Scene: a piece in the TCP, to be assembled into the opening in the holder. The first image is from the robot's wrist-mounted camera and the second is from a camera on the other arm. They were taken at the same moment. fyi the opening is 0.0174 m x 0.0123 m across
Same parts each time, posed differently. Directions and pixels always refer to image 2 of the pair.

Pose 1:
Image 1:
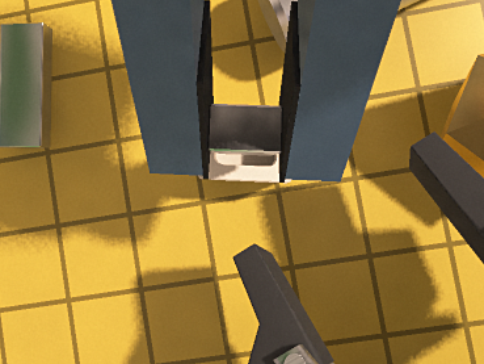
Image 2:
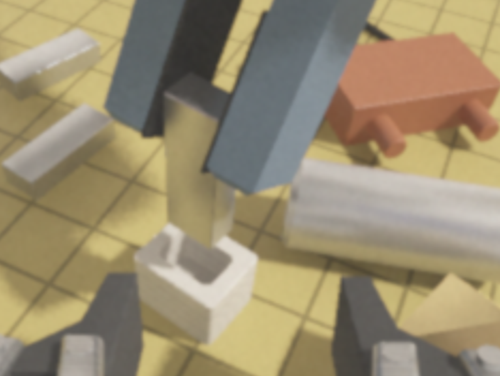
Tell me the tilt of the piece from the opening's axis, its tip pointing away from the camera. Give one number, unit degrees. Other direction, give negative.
0

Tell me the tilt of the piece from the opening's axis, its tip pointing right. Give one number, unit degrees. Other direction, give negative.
0

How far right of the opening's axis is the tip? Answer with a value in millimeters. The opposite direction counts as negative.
1

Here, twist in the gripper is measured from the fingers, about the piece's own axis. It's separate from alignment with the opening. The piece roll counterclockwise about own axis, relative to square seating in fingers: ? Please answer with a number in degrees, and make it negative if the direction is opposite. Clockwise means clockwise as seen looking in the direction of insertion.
0

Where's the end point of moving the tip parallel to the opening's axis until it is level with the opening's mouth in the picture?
(198, 253)

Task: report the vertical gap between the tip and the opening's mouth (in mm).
11 mm

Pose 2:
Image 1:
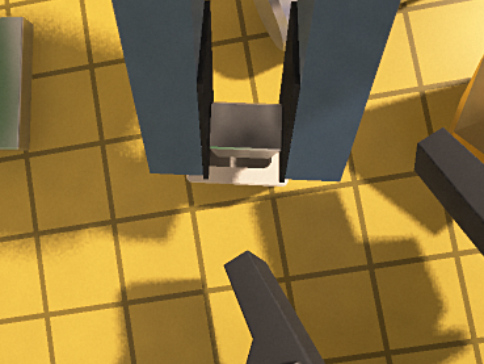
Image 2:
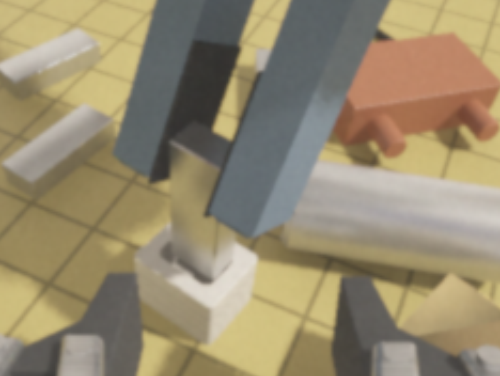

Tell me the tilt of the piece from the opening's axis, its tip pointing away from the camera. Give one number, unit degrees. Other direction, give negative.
0

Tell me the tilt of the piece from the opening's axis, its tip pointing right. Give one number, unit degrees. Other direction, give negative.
0

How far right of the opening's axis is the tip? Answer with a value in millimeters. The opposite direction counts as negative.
2

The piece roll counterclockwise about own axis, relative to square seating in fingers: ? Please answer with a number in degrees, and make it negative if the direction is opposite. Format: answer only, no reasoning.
0

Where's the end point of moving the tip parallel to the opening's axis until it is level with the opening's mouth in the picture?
(202, 256)

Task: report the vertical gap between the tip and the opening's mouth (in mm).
0 mm

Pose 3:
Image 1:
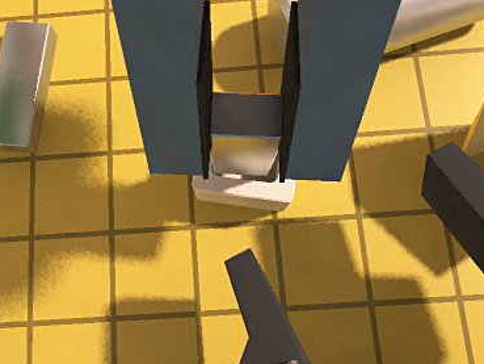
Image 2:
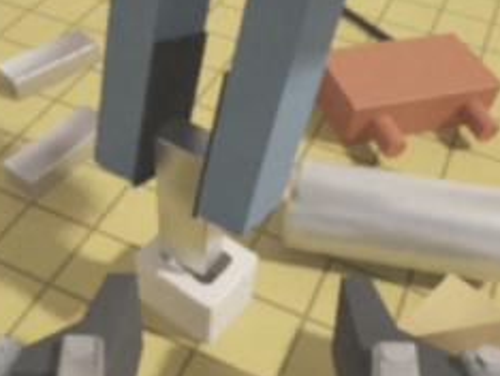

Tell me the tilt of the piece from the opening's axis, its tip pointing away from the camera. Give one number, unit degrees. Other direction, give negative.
0

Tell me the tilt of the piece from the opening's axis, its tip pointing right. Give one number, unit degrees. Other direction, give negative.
0

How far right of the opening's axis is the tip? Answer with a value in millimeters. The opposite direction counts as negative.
-2

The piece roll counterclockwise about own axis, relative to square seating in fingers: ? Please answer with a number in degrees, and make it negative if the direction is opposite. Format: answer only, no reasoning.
0

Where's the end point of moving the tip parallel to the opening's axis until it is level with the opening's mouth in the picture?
(190, 256)

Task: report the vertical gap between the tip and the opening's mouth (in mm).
2 mm
